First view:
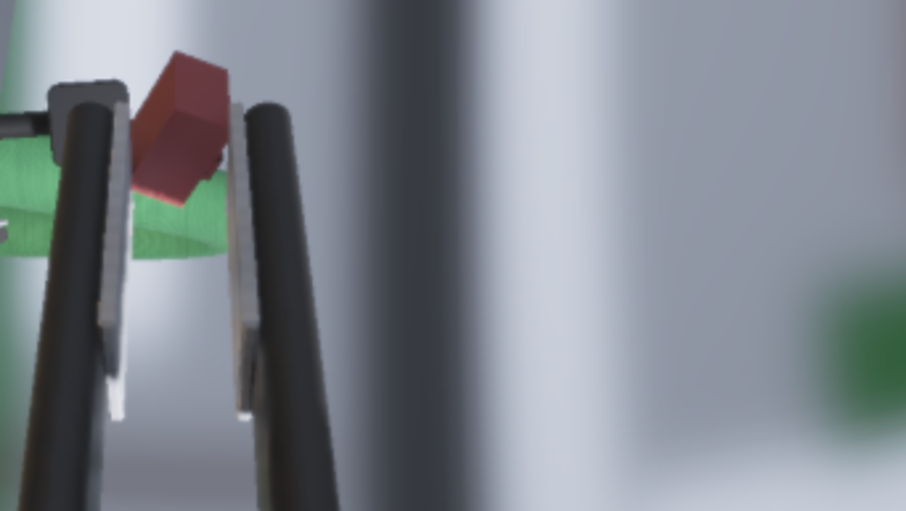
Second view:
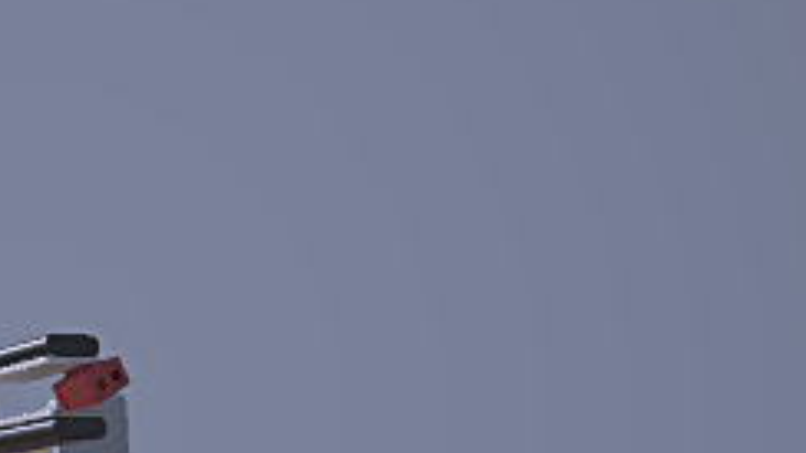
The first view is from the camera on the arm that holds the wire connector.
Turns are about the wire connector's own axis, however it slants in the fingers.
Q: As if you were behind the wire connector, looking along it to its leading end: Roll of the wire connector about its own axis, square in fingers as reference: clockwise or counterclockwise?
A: Clockwise
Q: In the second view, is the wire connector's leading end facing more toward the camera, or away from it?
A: Toward
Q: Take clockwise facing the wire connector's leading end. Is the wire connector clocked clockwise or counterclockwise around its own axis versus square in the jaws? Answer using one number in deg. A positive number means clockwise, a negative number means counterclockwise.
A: -26.0
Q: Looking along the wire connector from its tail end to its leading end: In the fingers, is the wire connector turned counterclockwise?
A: No
